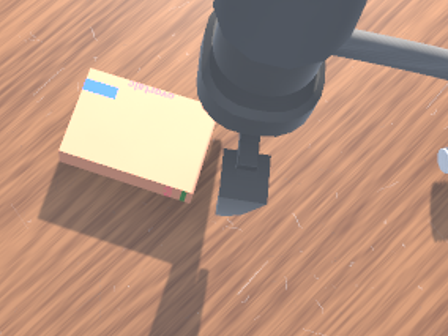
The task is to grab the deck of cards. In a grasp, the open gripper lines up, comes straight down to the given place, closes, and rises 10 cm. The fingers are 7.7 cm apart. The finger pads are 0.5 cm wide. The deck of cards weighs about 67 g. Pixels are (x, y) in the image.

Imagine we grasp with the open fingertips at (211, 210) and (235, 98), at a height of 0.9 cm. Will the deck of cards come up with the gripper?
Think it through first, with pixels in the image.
Way in: clear.
Between the pads: nothing. They close 0.6 cm to the side of it.
Answer: No
